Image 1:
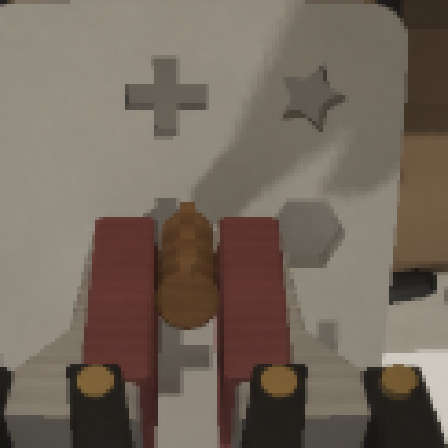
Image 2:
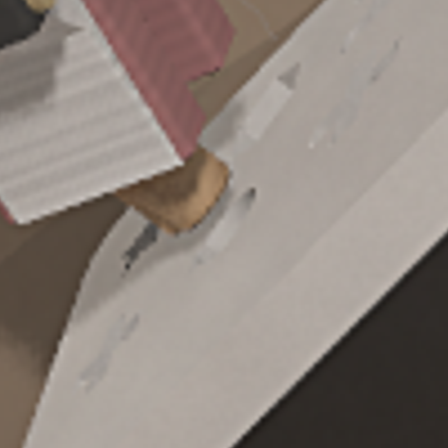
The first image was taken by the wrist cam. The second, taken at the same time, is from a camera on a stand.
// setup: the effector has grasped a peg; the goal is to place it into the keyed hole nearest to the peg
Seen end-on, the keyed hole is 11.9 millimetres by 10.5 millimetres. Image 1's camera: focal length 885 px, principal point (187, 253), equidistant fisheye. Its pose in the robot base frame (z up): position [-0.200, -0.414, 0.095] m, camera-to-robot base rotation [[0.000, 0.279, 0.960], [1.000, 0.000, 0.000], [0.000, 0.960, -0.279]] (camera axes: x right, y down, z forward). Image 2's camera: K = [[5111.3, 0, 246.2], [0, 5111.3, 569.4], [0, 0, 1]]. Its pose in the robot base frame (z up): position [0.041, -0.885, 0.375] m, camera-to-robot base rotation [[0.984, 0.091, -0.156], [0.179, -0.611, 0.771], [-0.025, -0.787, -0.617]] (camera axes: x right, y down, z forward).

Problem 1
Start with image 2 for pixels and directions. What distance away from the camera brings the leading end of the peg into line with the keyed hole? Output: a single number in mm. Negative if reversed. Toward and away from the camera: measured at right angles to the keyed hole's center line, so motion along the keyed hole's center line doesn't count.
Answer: -3.4
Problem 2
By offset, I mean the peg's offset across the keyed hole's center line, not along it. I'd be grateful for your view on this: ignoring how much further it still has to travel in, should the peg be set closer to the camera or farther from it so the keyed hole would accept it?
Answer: closer
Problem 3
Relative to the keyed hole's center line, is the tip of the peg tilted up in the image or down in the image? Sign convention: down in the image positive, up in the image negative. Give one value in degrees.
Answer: 0
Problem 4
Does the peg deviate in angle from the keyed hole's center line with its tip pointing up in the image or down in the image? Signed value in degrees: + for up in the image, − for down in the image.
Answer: 0
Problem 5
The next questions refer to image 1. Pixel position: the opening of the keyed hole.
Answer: (167, 234)
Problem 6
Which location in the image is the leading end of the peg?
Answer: (187, 234)
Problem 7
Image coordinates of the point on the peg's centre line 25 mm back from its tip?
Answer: (187, 295)
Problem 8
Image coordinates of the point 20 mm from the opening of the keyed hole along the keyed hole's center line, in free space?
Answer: (164, 280)
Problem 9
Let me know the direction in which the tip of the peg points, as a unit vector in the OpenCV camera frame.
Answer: [0.00, -0.37, 0.93]
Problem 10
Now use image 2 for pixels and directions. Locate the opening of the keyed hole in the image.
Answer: (227, 226)
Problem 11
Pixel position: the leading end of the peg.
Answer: (208, 201)
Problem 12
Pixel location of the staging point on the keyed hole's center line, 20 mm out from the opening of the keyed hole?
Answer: (85, 124)
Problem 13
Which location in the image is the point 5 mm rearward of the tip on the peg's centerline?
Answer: (173, 176)
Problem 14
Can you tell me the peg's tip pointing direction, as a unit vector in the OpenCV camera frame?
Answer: [0.79, 0.55, 0.25]
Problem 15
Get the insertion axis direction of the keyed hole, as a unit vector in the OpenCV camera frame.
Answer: [0.79, 0.55, 0.25]
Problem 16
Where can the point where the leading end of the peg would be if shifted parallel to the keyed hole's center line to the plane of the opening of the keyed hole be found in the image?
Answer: (227, 214)
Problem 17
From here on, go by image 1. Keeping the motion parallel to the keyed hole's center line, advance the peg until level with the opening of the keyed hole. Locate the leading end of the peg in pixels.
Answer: (187, 229)
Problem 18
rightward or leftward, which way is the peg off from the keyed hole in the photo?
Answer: rightward
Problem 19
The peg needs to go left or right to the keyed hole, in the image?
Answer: Left
